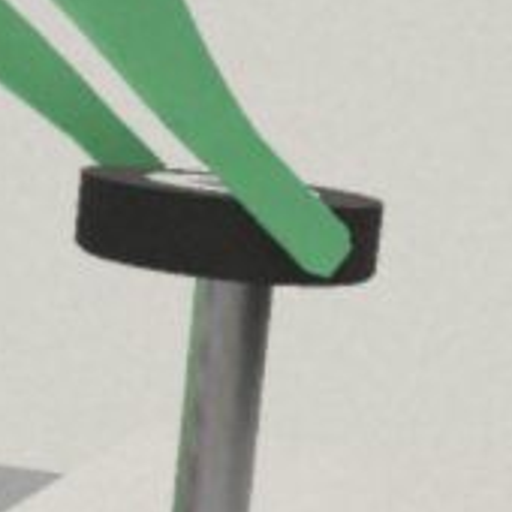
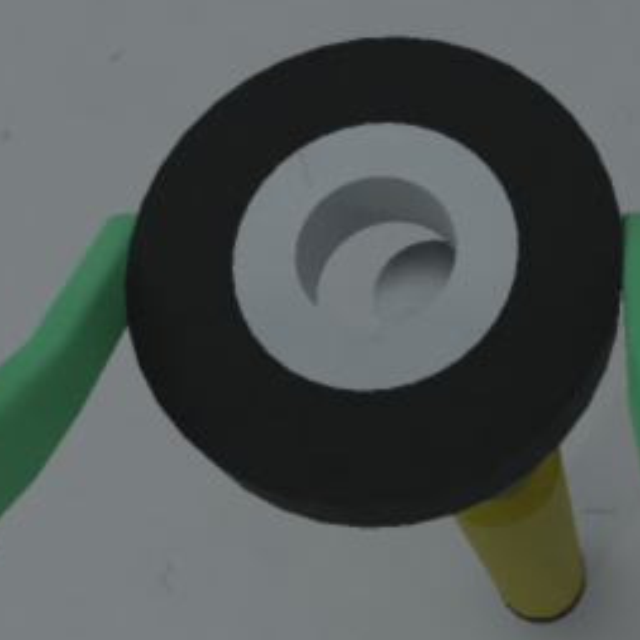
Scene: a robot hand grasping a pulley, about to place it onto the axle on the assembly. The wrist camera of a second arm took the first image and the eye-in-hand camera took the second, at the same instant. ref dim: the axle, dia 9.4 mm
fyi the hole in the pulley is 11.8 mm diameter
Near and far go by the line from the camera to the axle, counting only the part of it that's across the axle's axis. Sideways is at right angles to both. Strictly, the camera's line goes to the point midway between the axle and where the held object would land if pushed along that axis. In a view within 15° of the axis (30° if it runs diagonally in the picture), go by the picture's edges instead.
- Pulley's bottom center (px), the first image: (224, 262)
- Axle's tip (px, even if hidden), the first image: (235, 271)
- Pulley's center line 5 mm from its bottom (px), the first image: (229, 220)
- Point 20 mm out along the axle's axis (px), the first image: (253, 101)
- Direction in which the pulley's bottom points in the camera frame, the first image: [-0.11, 0.97, 0.19]
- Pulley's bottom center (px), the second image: (391, 291)
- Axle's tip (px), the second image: (431, 295)
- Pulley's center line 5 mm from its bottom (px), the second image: (383, 269)
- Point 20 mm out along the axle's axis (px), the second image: (391, 194)
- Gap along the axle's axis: 0.8 mm
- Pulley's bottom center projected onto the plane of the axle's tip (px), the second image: (393, 294)
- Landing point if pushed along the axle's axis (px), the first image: (224, 268)

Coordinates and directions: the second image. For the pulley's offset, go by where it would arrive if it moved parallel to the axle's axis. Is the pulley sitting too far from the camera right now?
Yes

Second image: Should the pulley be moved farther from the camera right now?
No

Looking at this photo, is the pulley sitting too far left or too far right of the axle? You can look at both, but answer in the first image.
It's sitting too far left.
